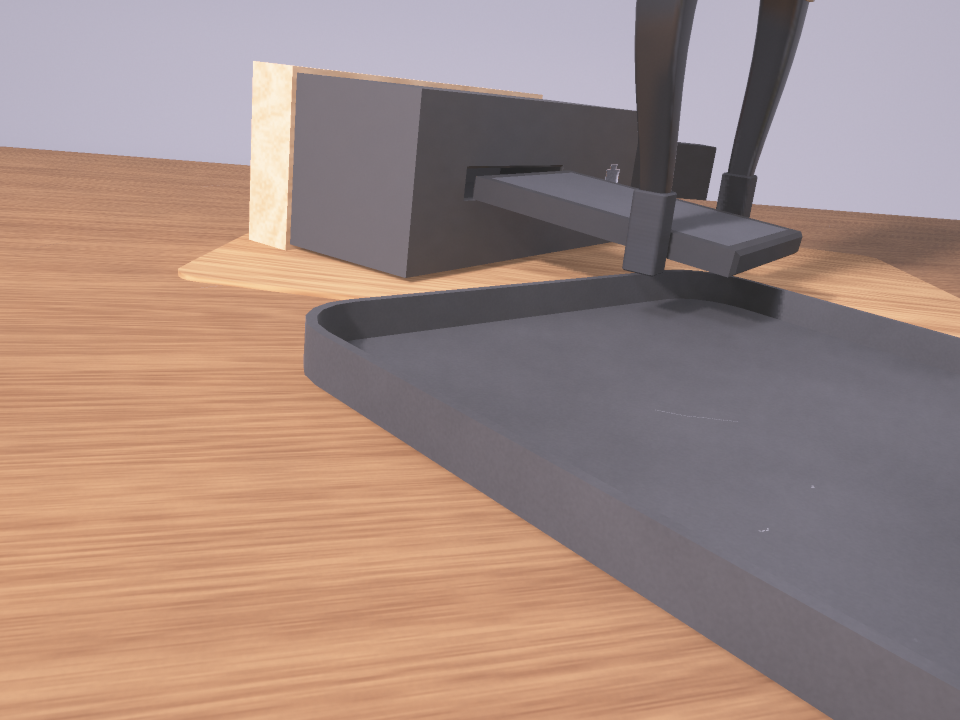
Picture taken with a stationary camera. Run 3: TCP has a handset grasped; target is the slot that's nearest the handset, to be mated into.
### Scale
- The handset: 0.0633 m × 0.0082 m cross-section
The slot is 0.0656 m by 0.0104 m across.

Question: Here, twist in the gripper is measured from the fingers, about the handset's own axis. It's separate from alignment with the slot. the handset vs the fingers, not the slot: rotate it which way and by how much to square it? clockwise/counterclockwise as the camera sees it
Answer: counterclockwise, 1.5°
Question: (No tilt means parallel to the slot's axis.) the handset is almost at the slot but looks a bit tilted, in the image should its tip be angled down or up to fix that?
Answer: its tip should be angled down.
